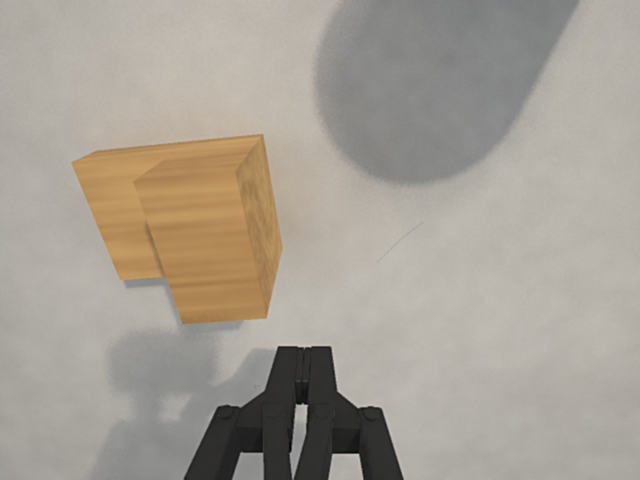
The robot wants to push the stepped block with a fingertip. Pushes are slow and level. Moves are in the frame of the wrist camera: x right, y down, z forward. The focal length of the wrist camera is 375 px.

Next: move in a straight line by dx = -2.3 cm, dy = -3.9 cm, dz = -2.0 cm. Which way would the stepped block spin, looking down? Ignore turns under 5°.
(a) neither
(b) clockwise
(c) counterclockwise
c

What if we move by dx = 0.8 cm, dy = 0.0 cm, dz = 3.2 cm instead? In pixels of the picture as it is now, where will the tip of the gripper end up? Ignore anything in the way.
(324, 335)

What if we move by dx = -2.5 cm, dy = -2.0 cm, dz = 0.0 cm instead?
(242, 307)

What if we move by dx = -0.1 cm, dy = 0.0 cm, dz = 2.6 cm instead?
(305, 340)

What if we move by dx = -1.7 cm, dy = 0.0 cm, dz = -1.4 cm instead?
(255, 370)

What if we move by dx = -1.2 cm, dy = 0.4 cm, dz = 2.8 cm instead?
(282, 348)

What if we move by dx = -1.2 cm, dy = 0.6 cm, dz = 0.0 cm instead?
(275, 373)

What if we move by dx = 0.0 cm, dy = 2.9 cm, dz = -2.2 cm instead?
(302, 463)

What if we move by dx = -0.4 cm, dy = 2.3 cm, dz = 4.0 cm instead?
(299, 379)
